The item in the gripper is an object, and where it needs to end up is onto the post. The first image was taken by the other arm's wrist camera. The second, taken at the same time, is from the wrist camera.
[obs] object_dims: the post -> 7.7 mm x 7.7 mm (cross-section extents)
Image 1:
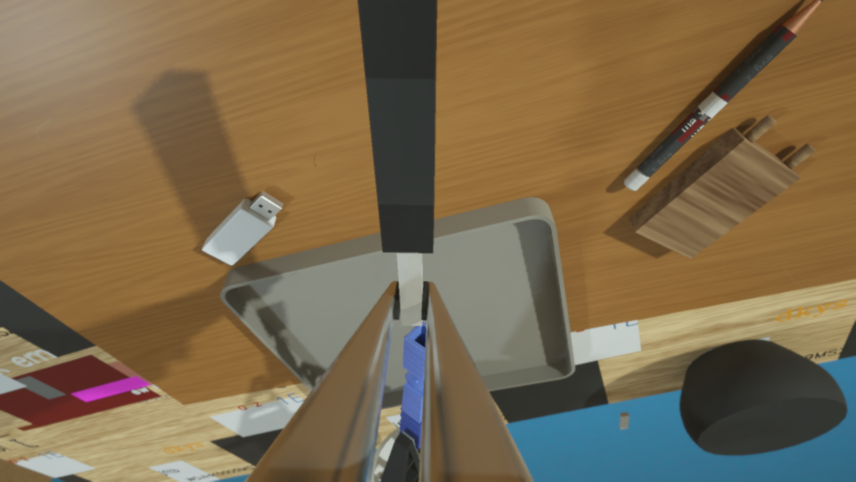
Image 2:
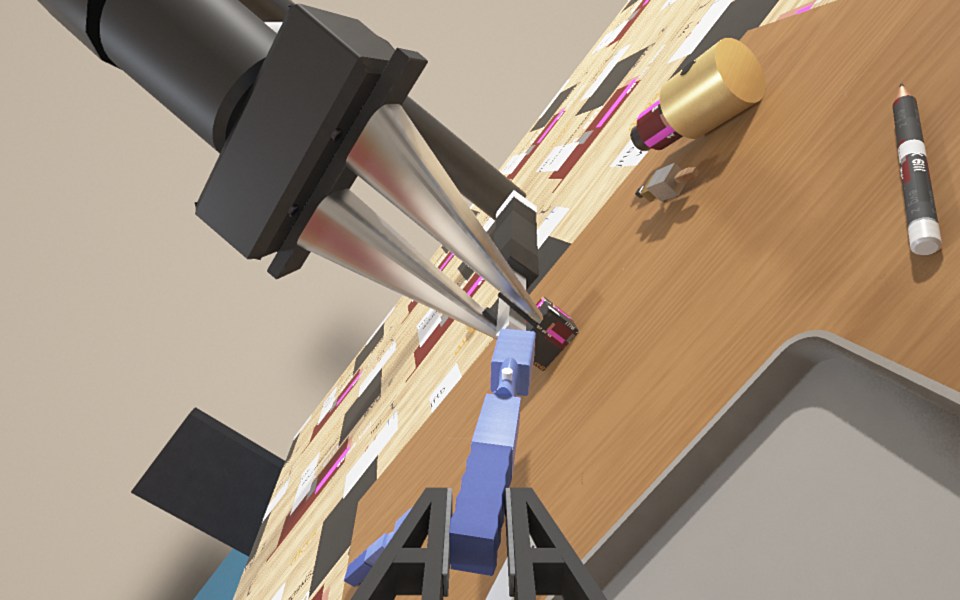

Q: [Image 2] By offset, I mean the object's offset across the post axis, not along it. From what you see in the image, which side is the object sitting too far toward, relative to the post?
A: The right
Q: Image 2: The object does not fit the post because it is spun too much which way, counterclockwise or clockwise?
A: counterclockwise
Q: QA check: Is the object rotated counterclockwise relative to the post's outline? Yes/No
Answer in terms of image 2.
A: Yes
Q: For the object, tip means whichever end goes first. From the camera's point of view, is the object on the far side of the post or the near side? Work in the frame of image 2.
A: The near side
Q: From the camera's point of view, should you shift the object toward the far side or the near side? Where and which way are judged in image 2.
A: The far side
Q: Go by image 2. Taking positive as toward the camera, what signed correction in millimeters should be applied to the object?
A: -3.6 mm
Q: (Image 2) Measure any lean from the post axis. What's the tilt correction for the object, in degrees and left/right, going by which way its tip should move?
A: 6° left
